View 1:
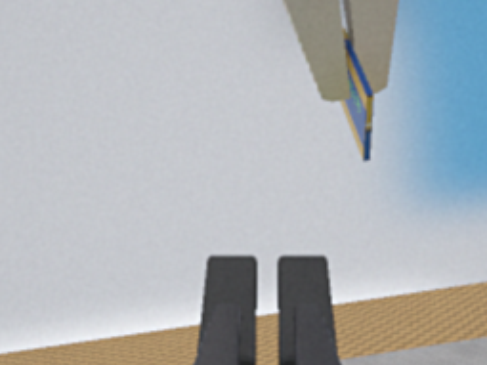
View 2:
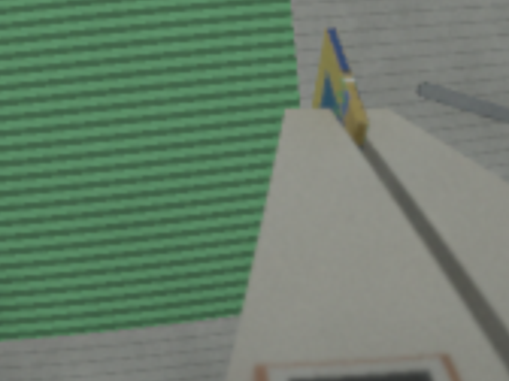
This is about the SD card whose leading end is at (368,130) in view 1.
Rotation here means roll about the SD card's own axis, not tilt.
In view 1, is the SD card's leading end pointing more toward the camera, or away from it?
toward
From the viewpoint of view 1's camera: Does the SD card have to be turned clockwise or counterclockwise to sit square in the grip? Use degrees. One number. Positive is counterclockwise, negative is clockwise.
3.6
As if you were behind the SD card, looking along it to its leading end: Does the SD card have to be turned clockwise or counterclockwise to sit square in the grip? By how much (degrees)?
clockwise, 3.6 degrees
